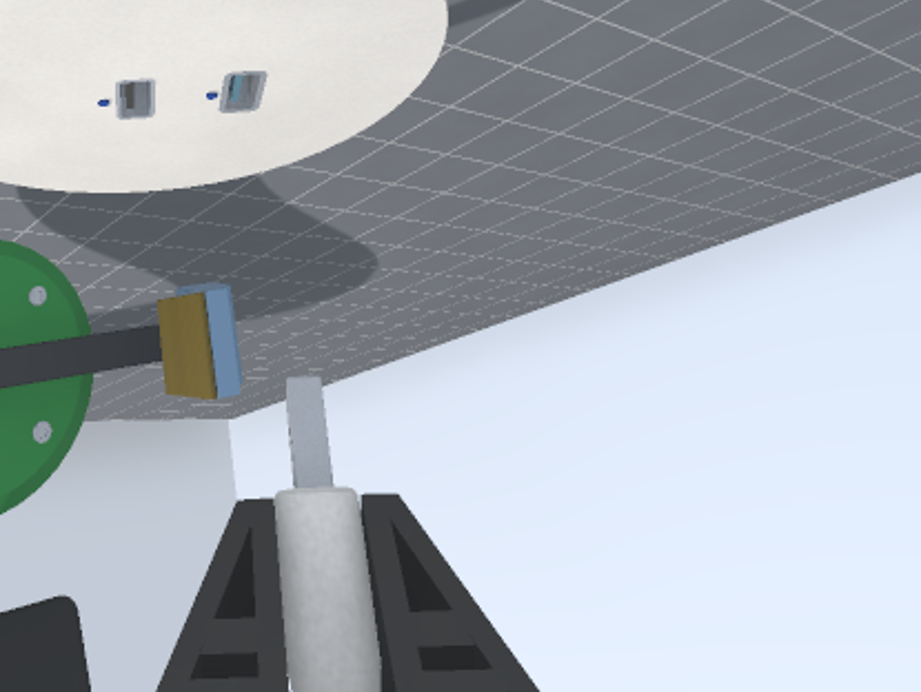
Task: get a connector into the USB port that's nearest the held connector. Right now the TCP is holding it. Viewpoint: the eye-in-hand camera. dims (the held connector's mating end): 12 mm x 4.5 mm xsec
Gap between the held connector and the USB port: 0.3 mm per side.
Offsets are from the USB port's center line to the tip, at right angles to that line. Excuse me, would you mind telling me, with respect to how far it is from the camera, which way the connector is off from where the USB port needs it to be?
Too near the camera
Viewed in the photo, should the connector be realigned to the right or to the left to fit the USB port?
Left
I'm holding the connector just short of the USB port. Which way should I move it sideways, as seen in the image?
Left.
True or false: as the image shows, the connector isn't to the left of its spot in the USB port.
True
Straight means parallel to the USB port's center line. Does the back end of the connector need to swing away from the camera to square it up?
Yes
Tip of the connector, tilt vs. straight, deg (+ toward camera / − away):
-3.3°
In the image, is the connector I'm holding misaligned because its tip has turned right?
Yes
